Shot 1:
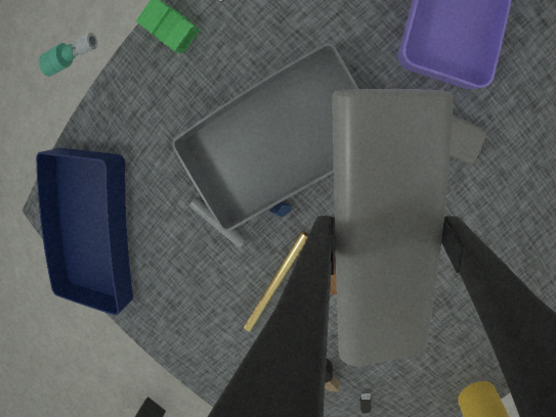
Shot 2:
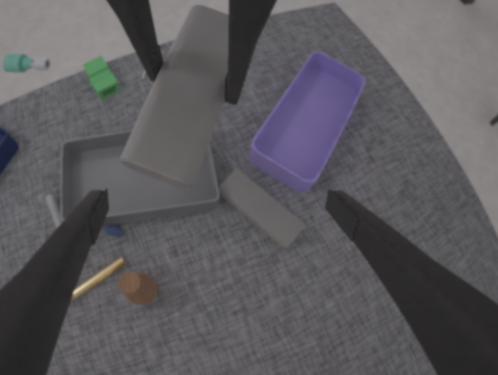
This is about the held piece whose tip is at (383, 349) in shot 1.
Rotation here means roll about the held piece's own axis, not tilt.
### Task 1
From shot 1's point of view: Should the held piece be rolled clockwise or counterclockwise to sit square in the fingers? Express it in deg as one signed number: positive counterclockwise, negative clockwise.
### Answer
-12
